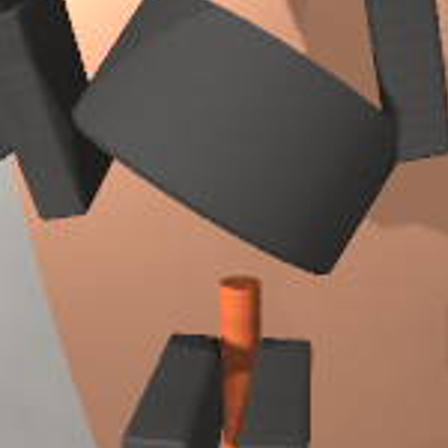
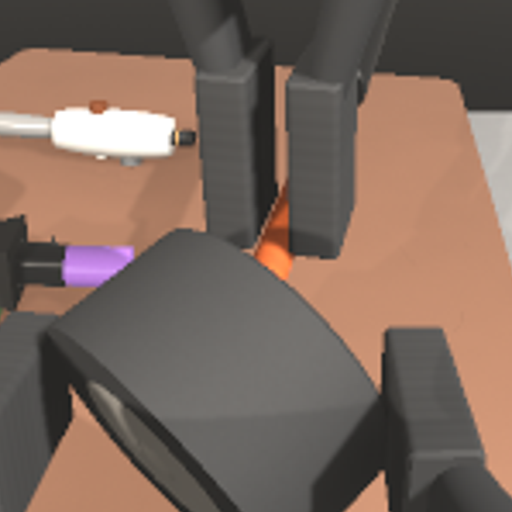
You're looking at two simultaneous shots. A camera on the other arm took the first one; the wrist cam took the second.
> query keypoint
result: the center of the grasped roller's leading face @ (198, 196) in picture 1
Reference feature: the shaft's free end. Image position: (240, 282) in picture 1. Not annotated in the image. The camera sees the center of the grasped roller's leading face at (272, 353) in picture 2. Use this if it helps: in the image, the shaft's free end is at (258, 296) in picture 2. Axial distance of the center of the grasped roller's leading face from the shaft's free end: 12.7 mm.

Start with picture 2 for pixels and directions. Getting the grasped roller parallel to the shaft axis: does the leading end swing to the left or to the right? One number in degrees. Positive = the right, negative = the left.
-25
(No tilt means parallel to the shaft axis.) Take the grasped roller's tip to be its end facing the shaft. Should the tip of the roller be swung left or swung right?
It should be swung left.
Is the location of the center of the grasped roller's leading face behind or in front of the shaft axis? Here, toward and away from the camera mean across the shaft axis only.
In front
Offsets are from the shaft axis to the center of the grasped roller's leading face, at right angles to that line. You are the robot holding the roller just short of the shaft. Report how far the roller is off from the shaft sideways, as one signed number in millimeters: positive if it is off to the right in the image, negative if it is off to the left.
+5 mm
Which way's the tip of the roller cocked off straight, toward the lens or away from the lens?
Toward
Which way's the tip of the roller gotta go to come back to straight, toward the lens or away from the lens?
Away
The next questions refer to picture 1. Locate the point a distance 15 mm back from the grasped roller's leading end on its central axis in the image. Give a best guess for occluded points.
(257, 101)
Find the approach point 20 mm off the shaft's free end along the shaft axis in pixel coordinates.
(241, 141)
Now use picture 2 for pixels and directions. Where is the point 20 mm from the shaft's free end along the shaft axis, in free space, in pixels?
(217, 399)
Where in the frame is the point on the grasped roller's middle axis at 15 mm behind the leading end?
(188, 430)
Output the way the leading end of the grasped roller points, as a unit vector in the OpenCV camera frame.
[0.66, -0.49, 0.56]
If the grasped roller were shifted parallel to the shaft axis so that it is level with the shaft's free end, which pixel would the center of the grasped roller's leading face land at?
(295, 288)
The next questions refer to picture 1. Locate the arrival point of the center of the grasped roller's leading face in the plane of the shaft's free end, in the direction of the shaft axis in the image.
(199, 286)
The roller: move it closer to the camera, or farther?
Farther
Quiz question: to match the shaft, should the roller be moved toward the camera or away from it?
Away from it
